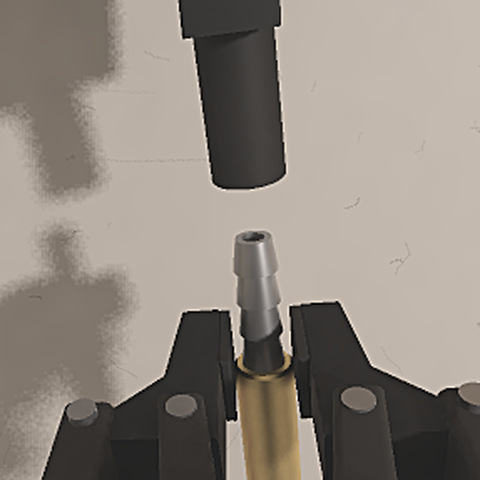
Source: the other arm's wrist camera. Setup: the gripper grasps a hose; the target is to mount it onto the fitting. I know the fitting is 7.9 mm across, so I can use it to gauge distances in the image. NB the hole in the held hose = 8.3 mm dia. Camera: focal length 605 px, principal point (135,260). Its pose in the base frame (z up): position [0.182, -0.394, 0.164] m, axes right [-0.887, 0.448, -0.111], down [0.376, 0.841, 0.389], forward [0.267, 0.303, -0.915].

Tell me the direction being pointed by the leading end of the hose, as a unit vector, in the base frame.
[0.29, 0.96, -0.06]

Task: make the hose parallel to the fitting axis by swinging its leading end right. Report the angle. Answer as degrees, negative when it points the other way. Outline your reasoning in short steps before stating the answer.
Leading end at (248,177)
20 mm back along its center line: (236,62)
If it were straight, that would be at (238,61)
The difference has a component of 2.7 px left
At about 6.18 px/mm, that's 2.7 / 6.18 = 0.4 mm
Its rear end leans asin(0.4 / 20) = 1° that way, so its leading end points right
=> -1

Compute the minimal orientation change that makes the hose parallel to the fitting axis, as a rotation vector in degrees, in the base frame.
[2, -1, -1]

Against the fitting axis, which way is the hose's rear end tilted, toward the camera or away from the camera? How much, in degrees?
Toward, 2°

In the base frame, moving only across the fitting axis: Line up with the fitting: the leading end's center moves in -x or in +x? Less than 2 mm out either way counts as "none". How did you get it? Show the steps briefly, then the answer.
Move right ≈ -0.2 mm, along [-0.95, 0.31, 0.04]
Move away from the camera ≈ -8.3 mm, along [-0.04, -0.01, -1.00]
x: -0.2 × -0.95 + -8.3 × -0.04 = 0.5 mm
=> none

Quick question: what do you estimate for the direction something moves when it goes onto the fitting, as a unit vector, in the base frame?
[0.31, 0.95, -0.02]

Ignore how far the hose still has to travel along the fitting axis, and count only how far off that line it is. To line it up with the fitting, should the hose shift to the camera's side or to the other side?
the camera's side

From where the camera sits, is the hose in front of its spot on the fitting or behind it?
behind

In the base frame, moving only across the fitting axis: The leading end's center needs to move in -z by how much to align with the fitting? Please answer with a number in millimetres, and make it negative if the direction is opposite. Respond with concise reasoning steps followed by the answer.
Move right ≈ -0.2 mm, along [-0.95, 0.31, 0.04]
Move away from the camera ≈ -8.3 mm, along [-0.04, -0.01, -1.00]
z: -0.2 × 0.04 + -8.3 × -1.0 = 8.3 mm
=> -8.3

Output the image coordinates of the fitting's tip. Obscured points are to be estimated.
(253,237)

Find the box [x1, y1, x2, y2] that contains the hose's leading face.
[212, 165, 286, 190]

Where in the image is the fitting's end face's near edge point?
(253,244)

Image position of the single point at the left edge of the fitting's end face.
(234,238)

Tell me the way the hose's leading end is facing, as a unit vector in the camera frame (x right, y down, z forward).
[0.18, 0.89, 0.42]

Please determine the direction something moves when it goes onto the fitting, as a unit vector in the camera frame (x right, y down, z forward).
[0.16, 0.91, 0.39]

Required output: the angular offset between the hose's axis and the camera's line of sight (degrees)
71°

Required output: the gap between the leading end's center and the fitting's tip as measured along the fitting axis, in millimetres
8.2 mm

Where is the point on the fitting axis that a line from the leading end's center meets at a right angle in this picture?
(249,191)

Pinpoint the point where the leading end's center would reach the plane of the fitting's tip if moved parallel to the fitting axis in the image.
(252,220)
